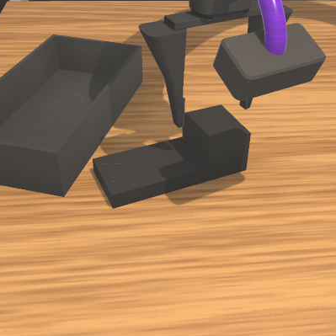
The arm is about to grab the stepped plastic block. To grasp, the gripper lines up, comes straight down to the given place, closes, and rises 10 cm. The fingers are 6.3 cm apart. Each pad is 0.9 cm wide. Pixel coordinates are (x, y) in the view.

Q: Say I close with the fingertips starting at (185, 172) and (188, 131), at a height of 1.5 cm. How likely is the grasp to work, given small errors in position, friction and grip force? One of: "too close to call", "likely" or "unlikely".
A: unlikely
